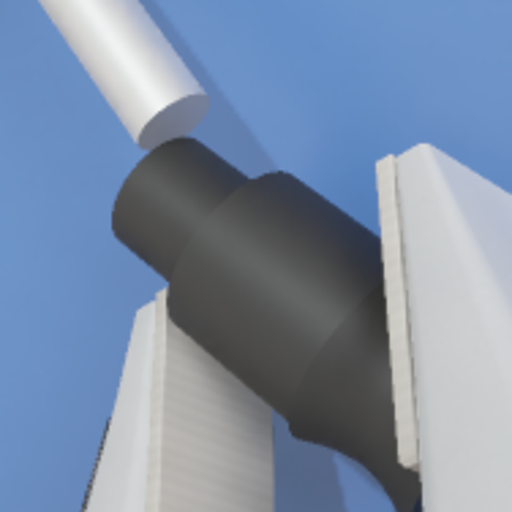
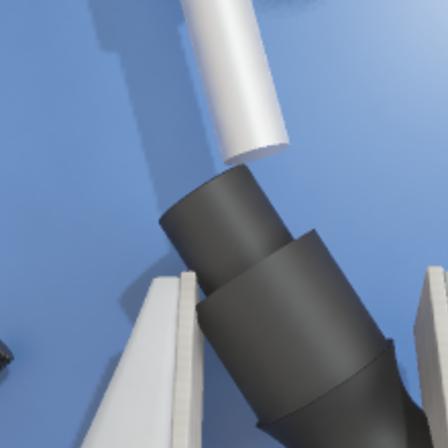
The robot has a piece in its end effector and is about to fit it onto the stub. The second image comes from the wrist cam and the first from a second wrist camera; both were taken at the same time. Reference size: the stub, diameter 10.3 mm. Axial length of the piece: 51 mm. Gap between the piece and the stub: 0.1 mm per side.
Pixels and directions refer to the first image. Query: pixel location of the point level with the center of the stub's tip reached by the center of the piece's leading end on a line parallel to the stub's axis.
(146, 172)
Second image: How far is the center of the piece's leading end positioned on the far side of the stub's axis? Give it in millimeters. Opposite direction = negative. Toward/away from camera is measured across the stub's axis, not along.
+2
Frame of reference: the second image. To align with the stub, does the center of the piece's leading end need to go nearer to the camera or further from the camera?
Nearer
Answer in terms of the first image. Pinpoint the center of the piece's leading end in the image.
(158, 190)
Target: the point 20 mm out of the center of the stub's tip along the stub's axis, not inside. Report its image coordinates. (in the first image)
(265, 252)
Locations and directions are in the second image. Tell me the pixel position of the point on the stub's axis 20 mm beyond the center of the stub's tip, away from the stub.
(291, 283)
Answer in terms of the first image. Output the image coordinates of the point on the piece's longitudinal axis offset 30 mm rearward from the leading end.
(336, 330)
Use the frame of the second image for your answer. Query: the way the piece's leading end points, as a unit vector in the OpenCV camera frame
[-0.54, -0.84, 0.04]
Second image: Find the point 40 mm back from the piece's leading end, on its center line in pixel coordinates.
(344, 414)
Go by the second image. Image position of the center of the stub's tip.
(256, 154)
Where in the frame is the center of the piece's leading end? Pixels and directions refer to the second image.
(201, 192)
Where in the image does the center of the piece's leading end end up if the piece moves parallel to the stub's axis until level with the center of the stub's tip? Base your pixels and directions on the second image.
(196, 174)
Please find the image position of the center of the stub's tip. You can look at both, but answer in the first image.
(174, 122)
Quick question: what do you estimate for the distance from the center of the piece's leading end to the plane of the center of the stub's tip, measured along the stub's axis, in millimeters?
3 mm
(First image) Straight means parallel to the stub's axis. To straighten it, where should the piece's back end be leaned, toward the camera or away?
It should be leaned away from the camera.
